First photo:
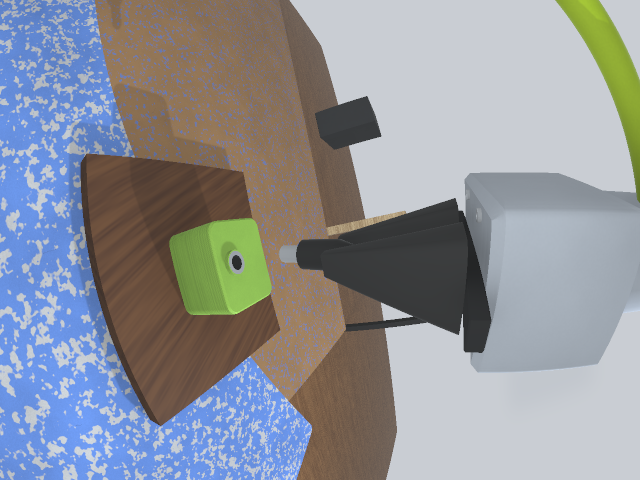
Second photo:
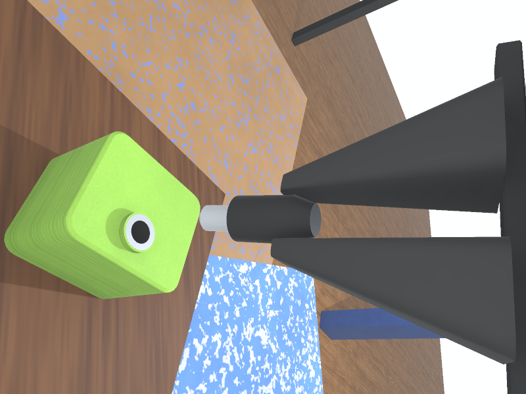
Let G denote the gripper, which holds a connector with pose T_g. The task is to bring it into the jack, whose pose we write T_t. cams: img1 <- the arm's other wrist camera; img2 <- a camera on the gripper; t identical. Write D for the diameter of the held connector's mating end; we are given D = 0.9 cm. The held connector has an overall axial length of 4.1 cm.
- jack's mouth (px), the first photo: (236, 262)
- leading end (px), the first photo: (282, 253)
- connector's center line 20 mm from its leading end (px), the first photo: (314, 254)
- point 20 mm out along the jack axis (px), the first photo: (262, 257)
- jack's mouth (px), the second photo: (140, 232)
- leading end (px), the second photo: (204, 217)
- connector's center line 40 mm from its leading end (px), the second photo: (312, 219)
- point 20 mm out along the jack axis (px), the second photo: (177, 223)
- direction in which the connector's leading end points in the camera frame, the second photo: [-0.89, 0.01, 0.46]
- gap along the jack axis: 33.0 mm
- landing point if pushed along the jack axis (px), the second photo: (140, 232)
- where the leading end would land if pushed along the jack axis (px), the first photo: (236, 262)

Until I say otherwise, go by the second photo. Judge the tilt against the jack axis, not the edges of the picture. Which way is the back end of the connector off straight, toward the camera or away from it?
Away from the camera, by 2.9°.

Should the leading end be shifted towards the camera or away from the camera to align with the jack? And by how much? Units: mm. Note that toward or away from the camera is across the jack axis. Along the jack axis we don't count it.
away, 0.1 mm
